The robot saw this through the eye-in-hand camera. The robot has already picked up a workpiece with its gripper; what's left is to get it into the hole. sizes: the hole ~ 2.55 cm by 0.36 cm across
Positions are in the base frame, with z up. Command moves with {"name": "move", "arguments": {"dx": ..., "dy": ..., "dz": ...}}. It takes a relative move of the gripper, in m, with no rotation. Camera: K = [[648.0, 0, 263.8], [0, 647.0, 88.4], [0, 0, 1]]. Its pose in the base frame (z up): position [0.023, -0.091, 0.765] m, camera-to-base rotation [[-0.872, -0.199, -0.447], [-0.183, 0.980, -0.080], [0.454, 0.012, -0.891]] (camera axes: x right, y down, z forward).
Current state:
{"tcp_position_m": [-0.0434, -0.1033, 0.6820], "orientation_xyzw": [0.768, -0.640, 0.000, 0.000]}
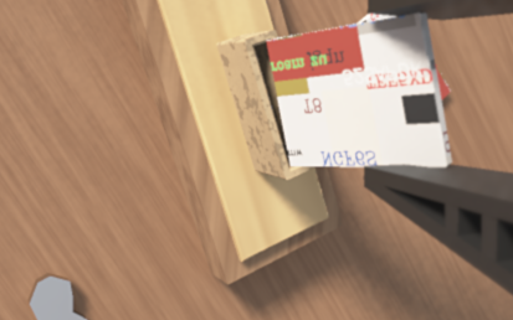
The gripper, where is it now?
[-0.0434, -0.1033, 0.6820]
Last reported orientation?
[0.768, -0.640, 0.000, 0.000]
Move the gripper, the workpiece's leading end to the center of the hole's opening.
{"name": "move", "arguments": {"dx": -0.0029, "dy": 0.0001, "dz": -0.0056}}
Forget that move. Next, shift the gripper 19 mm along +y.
{"name": "move", "arguments": {"dx": 0.0000, "dy": 0.0190, "dz": 0.0000}}
